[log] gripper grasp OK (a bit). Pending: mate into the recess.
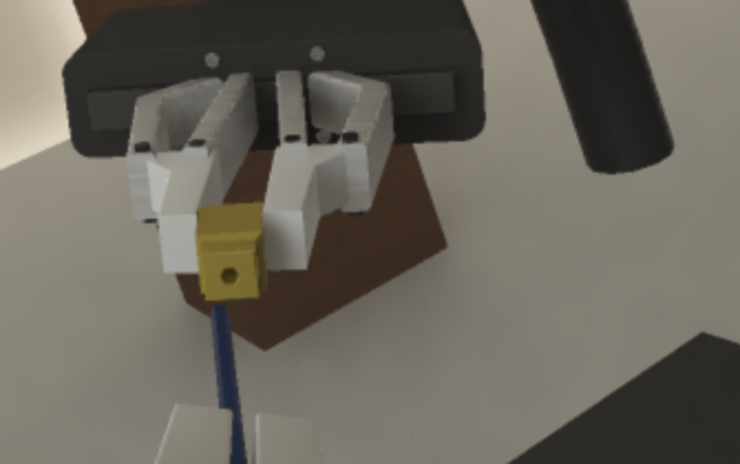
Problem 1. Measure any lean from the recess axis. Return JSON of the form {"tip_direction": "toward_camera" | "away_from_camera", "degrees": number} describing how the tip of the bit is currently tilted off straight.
{"tip_direction": "toward_camera", "degrees": 2}

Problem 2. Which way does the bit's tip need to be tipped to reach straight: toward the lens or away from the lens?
Away from the lens, by 2°.

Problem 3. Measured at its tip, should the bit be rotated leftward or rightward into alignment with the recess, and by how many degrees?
Rightward, 6°

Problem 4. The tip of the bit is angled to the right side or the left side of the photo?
It is angled to the left side.

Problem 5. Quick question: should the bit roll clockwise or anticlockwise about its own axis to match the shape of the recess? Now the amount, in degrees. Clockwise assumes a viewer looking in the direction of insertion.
Can't tell exactly from this view: probably between 5° clockwise and 29° anticlockwise. I'd look again from closer, or from another side.

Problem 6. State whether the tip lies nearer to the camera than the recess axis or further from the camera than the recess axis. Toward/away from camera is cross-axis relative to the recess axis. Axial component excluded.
Nearer

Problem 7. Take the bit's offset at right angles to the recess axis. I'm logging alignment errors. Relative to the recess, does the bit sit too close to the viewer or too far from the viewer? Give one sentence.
It sits too close to the viewer.

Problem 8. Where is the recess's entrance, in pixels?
(230, 276)

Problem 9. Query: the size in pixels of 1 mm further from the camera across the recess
4.3

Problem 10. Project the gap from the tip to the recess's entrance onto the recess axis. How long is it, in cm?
2.1 cm

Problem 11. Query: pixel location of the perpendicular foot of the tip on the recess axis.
(225, 325)

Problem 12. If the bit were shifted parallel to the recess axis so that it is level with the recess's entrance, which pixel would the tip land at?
(224, 263)
